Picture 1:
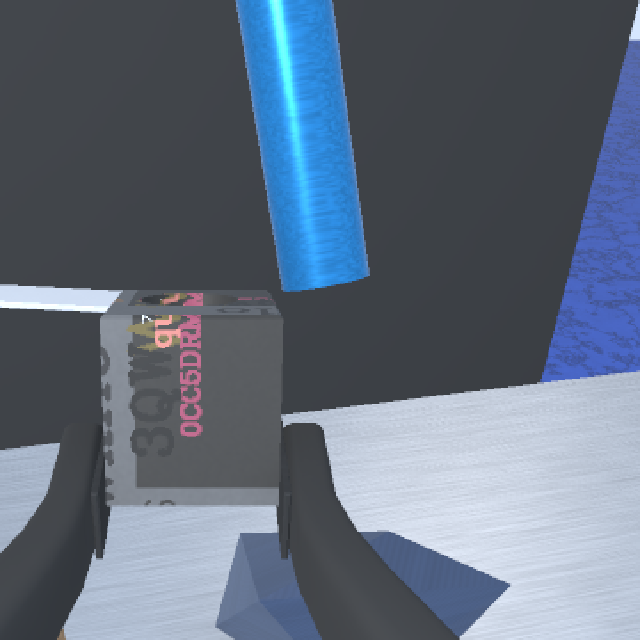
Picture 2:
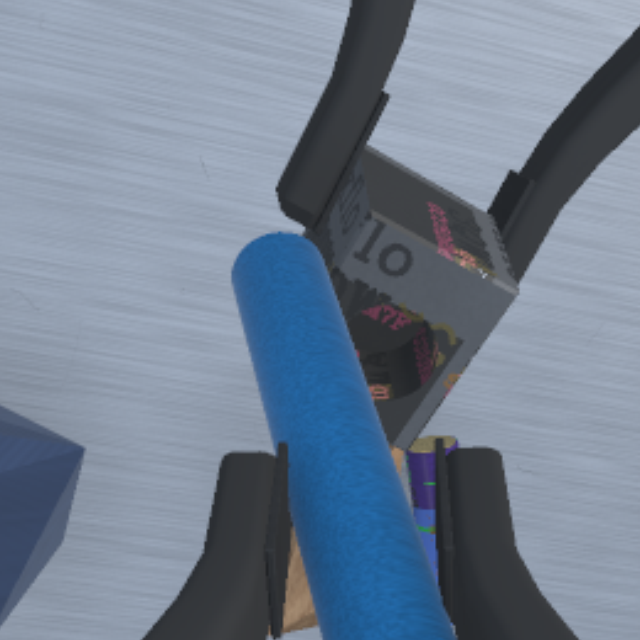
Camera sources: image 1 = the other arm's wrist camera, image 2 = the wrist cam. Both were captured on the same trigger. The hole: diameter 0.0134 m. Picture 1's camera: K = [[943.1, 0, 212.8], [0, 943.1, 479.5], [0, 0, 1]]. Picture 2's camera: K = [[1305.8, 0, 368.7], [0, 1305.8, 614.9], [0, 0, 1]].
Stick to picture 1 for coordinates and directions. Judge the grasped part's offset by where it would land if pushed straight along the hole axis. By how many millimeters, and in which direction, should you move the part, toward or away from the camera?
3.1 mm away from the camera

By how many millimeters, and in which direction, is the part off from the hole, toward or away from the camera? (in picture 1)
3.1 mm toward the camera

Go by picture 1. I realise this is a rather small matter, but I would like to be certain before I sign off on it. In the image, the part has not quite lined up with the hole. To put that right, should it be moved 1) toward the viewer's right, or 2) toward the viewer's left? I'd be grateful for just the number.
2

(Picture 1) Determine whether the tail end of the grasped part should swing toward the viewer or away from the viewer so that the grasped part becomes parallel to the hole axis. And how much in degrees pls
1° toward

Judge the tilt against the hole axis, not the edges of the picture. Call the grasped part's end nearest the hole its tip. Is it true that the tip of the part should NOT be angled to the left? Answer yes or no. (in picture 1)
no

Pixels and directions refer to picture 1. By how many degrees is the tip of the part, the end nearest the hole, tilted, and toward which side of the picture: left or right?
10° to the right
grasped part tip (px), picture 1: (325, 282)
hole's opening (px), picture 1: (189, 299)
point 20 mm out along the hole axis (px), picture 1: (188, 139)
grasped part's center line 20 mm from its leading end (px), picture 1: (301, 118)
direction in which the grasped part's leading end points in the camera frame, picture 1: [0.18, 0.95, 0.27]
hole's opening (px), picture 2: (385, 354)
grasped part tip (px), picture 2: (278, 275)
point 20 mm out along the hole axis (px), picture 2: (399, 438)
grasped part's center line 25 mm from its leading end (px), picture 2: (316, 400)
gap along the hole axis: 2.6 mm
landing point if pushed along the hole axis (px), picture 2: (278, 265)
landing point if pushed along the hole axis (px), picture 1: (324, 302)
